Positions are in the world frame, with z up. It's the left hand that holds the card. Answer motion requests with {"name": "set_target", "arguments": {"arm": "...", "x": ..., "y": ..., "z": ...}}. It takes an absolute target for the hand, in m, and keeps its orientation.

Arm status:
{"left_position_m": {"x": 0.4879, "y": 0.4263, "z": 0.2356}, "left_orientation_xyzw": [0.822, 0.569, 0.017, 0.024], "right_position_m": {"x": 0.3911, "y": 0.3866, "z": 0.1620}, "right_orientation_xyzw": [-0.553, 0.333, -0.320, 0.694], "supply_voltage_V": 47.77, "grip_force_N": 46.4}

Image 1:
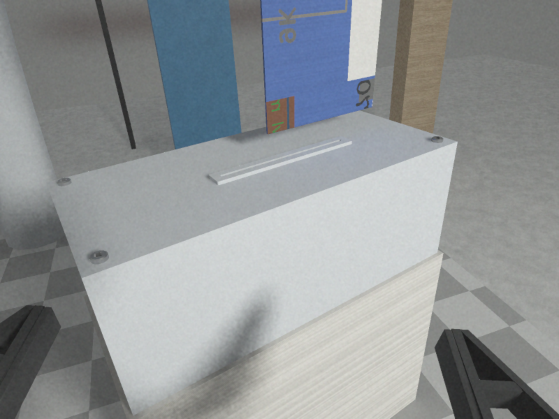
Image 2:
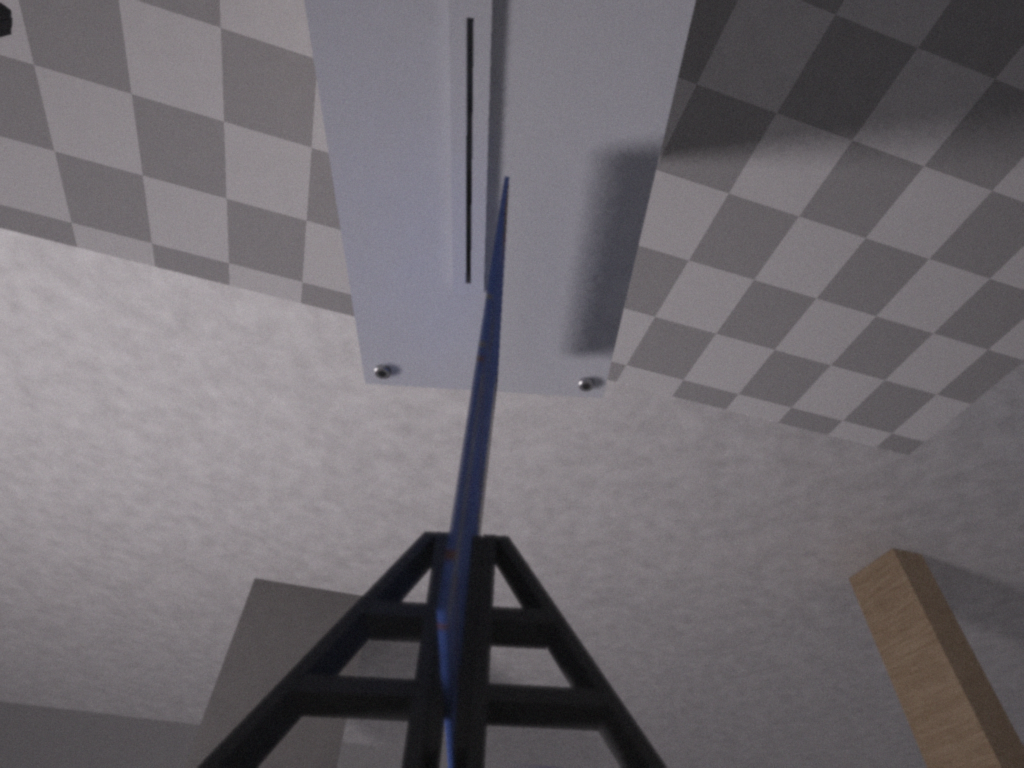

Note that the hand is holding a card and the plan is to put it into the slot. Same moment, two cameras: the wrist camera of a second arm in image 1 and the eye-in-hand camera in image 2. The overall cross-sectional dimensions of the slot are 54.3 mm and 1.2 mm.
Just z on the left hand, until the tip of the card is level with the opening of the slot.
{"name": "set_target", "arguments": {"arm": "left", "x": 0.4879, "y": 0.4263, "z": 0.2284}}
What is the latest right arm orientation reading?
[-0.553, 0.333, -0.320, 0.694]
